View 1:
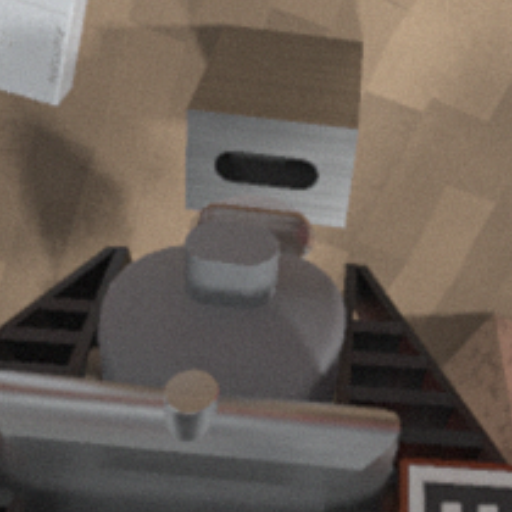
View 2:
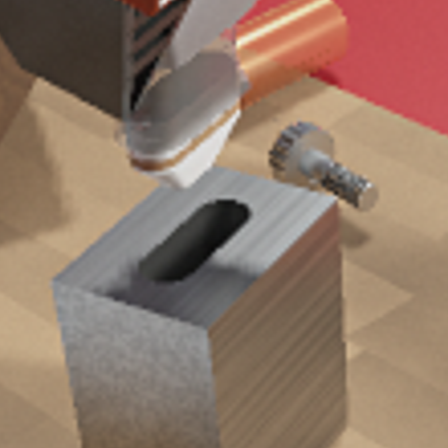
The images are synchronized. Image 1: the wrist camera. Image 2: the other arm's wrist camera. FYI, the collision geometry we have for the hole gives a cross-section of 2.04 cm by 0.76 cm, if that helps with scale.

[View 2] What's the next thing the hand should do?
It's lined up and straight, so guide it straight in.
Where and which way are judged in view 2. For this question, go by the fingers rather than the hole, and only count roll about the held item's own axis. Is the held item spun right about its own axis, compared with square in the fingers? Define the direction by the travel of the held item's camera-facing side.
no
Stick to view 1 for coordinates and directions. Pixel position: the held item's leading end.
(260, 201)
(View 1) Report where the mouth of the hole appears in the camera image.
(266, 170)
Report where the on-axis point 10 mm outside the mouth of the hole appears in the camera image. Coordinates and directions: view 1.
(258, 202)
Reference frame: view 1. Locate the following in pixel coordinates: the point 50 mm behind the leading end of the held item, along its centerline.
(201, 450)
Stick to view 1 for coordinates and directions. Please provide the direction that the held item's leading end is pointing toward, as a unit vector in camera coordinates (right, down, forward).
[0.02, -0.49, 0.87]
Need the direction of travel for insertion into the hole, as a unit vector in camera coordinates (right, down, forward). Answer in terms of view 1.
[0.02, -0.49, 0.87]
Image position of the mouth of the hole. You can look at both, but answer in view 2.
(196, 239)
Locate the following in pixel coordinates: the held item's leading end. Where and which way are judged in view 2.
(190, 173)
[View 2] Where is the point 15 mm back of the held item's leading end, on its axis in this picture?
(177, 64)
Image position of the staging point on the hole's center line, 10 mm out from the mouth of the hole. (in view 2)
(188, 172)
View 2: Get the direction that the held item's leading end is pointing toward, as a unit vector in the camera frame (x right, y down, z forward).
[0.06, 0.74, 0.67]
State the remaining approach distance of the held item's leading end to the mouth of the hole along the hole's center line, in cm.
1.0 cm
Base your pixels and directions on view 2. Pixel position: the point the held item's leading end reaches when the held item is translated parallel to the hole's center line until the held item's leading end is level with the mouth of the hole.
(197, 239)
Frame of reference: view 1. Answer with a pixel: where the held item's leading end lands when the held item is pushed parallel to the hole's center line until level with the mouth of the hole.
(267, 171)
